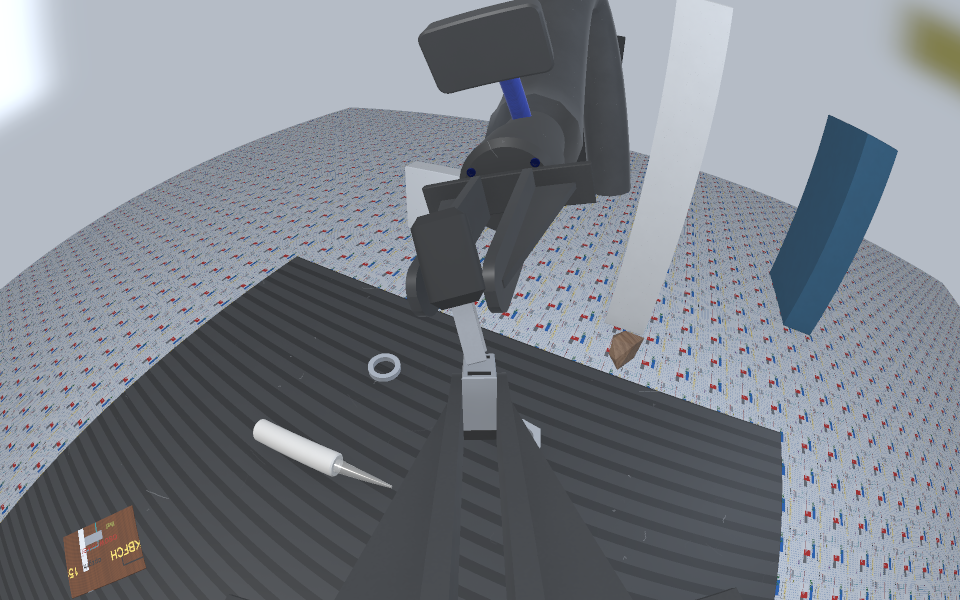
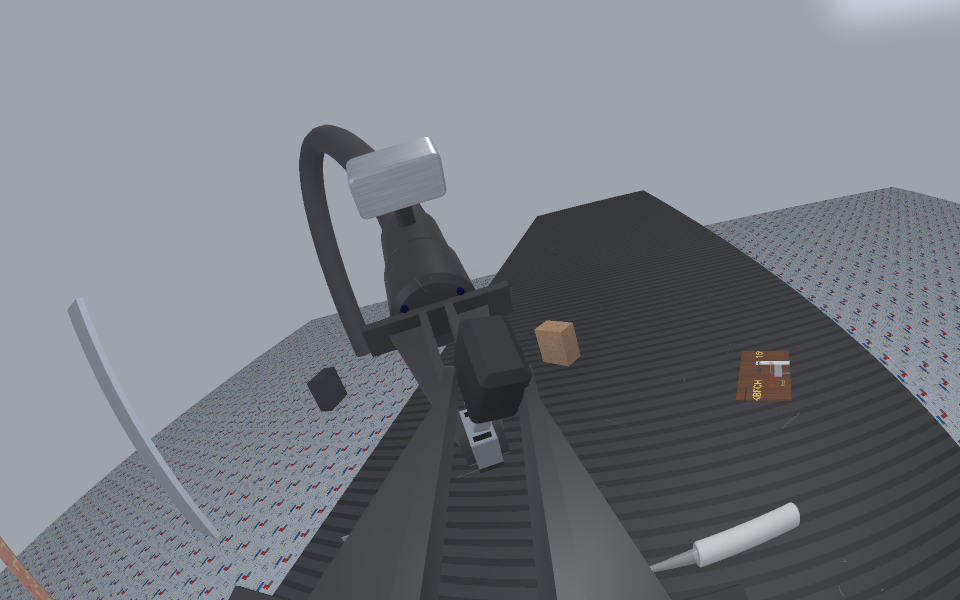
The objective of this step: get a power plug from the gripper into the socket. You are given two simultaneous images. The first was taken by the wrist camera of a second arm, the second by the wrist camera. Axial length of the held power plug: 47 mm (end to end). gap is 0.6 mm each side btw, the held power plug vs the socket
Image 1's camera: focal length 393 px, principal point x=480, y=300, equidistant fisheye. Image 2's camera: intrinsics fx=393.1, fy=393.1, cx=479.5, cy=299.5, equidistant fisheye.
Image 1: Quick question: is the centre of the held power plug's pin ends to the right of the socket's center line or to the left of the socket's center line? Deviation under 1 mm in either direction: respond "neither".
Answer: neither
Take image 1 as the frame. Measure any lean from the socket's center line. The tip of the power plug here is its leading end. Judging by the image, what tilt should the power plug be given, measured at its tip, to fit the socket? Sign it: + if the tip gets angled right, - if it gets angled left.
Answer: -14°
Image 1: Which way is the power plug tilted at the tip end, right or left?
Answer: Right
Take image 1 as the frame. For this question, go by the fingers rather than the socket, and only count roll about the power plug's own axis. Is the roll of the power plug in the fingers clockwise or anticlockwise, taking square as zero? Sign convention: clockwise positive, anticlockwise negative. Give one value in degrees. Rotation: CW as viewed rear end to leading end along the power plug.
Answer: -17
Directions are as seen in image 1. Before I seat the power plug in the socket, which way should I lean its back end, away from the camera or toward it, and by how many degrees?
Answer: Toward the camera, by 11 degrees.
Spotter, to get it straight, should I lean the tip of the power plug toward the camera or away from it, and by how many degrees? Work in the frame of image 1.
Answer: Away from the camera, 11°
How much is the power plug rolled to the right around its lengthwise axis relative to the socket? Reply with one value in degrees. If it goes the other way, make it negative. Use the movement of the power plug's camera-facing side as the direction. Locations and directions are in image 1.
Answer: 0
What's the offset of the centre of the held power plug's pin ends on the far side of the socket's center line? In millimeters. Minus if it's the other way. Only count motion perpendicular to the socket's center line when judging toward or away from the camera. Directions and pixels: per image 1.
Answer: -2
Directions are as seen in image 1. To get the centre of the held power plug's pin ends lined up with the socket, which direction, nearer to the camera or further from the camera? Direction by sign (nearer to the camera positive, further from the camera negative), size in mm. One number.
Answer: -2
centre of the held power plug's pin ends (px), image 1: x=477, y=357
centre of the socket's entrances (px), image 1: x=479, y=364
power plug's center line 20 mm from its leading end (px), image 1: x=461, y=298
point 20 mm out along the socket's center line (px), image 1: x=478, y=306
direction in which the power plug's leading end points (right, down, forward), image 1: [0.25, 0.96, 0.09]
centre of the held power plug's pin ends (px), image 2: x=476, y=416
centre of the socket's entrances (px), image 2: x=477, y=424
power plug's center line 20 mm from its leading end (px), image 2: x=483, y=389
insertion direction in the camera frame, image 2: [0.15, 0.77, 0.62]
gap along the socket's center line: 3 mm
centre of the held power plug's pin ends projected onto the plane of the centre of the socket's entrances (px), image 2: x=477, y=420
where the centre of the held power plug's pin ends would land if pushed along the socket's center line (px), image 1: x=477, y=366
